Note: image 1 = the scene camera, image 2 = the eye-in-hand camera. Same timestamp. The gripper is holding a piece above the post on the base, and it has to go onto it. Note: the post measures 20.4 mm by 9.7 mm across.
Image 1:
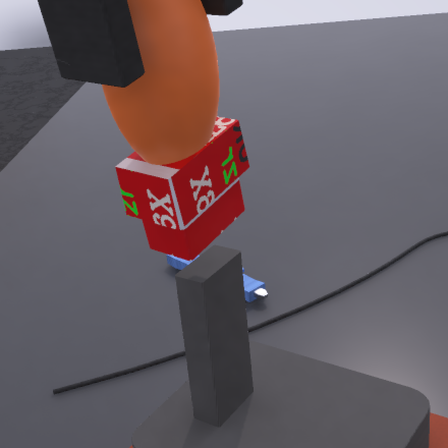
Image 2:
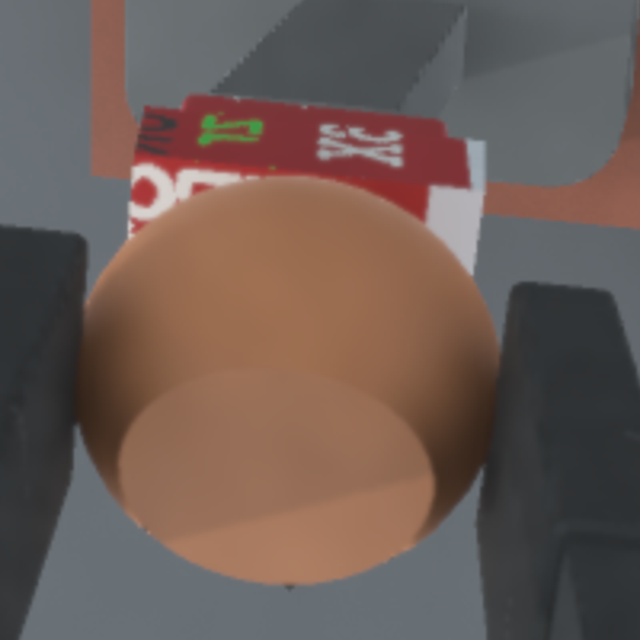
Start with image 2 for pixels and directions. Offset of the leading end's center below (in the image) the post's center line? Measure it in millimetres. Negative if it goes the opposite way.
-0.4
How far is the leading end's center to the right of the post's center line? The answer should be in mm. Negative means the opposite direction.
+3.5
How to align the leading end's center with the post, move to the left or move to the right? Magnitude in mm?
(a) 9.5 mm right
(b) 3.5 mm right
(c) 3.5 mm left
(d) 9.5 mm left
c
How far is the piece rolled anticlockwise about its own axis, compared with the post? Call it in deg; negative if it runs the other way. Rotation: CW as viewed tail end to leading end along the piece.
-4
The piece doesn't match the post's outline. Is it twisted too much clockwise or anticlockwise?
clockwise
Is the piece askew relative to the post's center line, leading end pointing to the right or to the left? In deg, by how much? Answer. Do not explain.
Left, 10 degrees
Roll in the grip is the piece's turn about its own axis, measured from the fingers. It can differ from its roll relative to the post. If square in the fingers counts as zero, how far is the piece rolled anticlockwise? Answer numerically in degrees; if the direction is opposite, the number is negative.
0
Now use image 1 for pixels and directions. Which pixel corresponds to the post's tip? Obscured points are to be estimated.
(208, 263)
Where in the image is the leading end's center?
(198, 229)
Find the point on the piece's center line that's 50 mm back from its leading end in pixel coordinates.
(158, 61)
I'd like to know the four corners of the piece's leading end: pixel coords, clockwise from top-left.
(148, 249), (204, 198), (246, 209), (191, 262)
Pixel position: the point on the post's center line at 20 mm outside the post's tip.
(201, 199)
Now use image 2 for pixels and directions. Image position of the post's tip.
(299, 146)
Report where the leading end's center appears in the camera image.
(307, 179)
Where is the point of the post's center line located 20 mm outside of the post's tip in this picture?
(255, 202)
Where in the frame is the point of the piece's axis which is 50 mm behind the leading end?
(287, 366)
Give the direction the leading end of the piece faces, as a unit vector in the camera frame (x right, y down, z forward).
[0.08, -0.34, 0.94]
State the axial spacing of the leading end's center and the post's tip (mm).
12.6 mm
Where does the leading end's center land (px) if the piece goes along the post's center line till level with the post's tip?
(333, 145)
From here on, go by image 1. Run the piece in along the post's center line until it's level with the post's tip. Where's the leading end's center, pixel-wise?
(202, 268)
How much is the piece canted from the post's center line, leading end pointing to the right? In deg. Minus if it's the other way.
+5
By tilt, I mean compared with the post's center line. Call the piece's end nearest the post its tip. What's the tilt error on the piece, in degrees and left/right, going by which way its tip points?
5° right
